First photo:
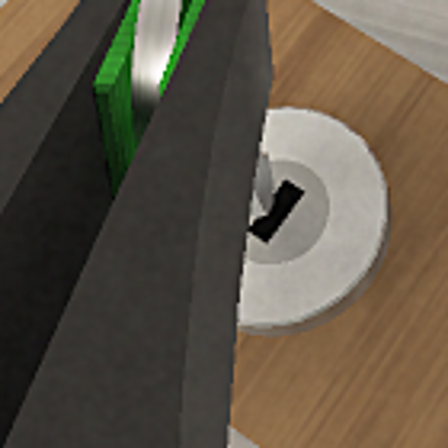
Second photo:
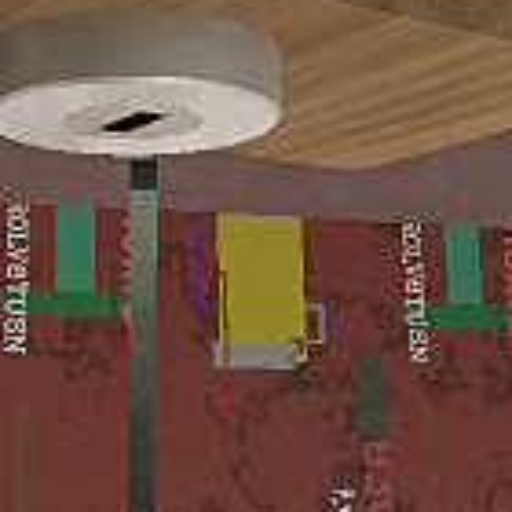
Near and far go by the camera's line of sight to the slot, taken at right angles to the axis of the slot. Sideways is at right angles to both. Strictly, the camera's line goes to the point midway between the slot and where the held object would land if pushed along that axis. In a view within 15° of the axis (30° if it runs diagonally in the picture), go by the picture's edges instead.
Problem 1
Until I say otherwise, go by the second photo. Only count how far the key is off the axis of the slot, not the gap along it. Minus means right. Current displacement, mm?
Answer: -1 mm

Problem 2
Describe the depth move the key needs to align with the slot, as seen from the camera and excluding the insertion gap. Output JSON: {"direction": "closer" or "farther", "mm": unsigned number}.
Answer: {"direction": "closer", "mm": 1}

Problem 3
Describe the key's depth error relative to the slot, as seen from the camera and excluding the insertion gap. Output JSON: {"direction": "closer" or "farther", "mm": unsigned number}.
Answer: {"direction": "farther", "mm": 1}

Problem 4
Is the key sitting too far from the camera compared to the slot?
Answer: Yes
